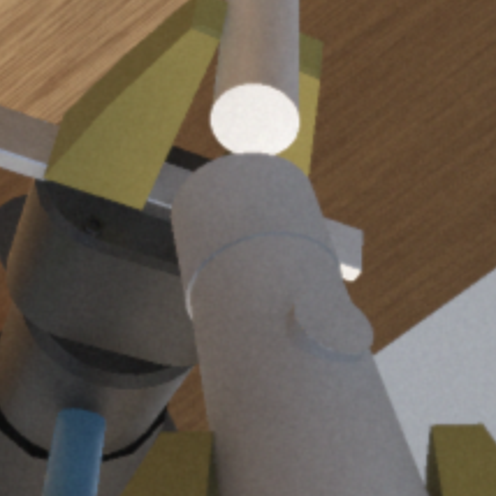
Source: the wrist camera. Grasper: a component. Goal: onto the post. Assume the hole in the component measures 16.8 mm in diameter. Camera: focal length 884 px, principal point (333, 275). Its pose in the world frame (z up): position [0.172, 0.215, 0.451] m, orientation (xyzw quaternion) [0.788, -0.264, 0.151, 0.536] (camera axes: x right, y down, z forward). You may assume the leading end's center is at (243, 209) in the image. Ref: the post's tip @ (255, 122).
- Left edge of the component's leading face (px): (170, 214)
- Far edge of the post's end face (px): (252, 157)
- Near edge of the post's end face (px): (257, 84)
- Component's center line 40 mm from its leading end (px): (299, 414)
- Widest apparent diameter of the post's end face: 88 px
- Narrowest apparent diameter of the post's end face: 72 px
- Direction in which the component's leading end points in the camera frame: [-0.24, -0.69, 0.69]
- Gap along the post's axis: 26.2 mm
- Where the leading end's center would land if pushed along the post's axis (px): (249, 112)

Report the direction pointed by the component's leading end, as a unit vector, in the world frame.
[0.17, -0.38, -0.91]

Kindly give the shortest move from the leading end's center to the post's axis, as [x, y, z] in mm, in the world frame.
[-0.2, -1.9, 0.9]

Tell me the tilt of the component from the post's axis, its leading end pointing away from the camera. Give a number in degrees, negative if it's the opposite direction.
+1

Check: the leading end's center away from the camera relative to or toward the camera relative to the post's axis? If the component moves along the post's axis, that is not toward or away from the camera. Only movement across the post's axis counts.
Toward

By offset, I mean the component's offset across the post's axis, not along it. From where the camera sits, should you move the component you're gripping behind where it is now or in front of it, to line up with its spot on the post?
Behind

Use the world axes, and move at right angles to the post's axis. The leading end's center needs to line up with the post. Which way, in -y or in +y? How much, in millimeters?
-y, 1.9 mm

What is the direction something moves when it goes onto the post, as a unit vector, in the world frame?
[0.35, -0.44, -0.82]

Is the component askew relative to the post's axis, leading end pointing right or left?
Left

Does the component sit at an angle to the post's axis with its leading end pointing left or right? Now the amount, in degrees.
Left, 12°
